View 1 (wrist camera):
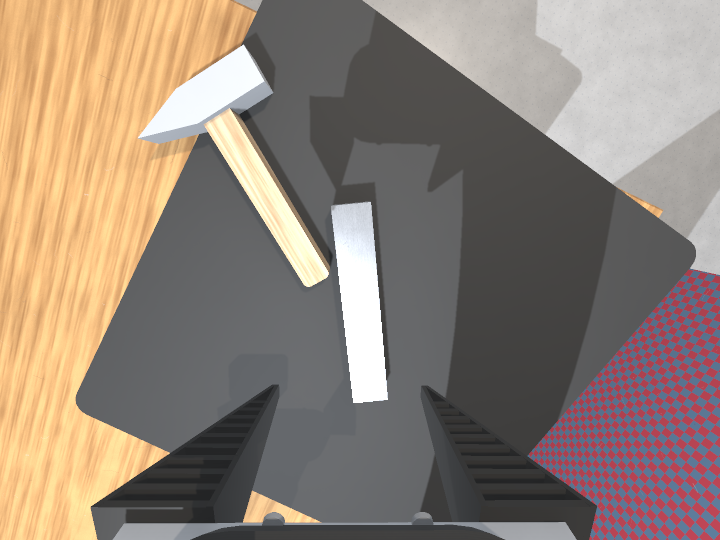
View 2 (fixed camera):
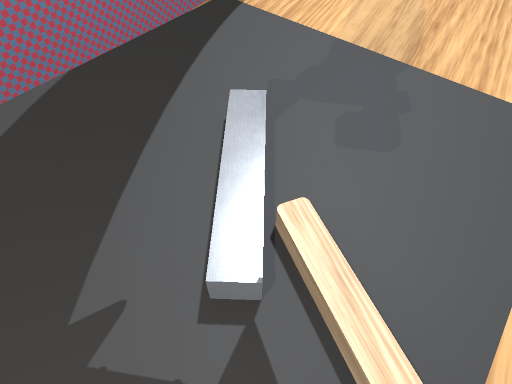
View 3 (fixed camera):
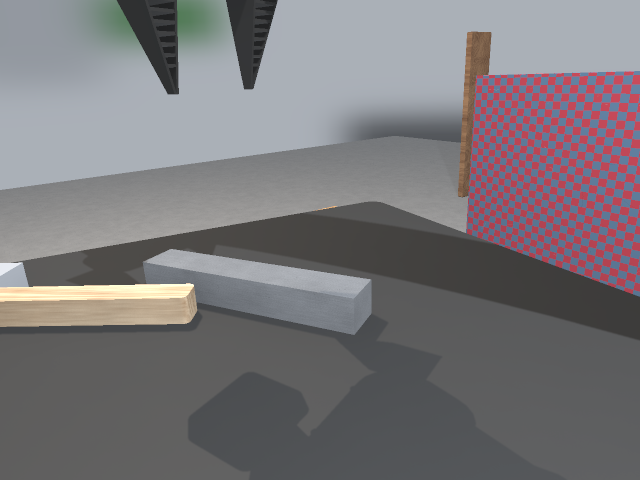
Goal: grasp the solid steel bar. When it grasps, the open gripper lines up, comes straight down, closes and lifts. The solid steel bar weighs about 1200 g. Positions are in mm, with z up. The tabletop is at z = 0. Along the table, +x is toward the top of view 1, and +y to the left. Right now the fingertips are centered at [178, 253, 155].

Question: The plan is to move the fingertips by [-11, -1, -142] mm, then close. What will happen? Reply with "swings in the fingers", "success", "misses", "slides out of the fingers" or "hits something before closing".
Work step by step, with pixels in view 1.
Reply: Open fingertips: [316, 307] and [389, 308]
Their height above the table: 13 mm
Way in: clear.
The fingers overlap it by 14 mm from their tips.
Width at the pads: 33 mm
Once gripped, the pads press on it about 5° from head-on.
Weight: about 1200 g
Center of mass: [361, 305], 3 mm horizontally from the middle of where it's gripped
The pads can hold that.
Answer: success

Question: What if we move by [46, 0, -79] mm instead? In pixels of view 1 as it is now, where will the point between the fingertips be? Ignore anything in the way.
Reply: [351, 260]

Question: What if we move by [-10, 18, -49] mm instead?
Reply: [322, 358]
